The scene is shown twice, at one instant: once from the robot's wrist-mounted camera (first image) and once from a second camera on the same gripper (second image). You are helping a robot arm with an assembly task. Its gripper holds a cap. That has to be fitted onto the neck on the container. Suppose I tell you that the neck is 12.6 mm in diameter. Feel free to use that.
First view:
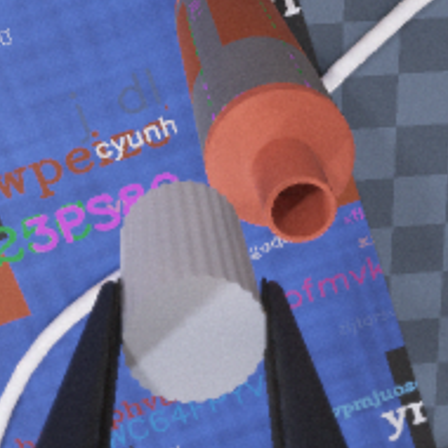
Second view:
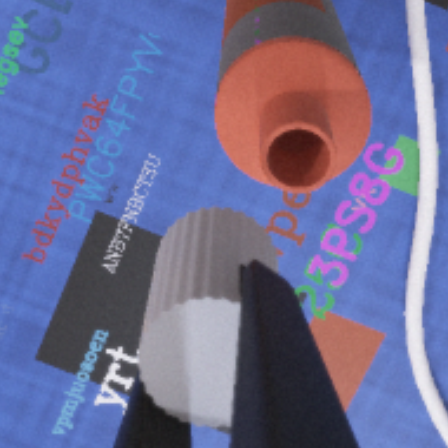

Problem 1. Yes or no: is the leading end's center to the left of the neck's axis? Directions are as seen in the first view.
yes

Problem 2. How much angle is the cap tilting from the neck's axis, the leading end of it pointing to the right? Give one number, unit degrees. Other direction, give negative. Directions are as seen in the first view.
0
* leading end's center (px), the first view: [180, 235]
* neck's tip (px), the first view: [301, 210]
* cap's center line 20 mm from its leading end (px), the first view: [193, 324]
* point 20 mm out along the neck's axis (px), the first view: [333, 290]
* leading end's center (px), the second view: [217, 262]
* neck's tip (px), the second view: [298, 158]
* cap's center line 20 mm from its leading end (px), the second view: [211, 348]
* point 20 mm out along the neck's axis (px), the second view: [307, 226]
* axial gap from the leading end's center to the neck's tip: 0.0042 m
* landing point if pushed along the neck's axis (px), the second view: [218, 246]
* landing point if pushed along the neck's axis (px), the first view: [178, 219]

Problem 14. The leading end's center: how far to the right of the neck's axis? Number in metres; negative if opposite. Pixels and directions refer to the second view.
-0.0134

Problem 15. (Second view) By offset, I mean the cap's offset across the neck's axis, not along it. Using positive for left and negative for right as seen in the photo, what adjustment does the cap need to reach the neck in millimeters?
-13.4 mm
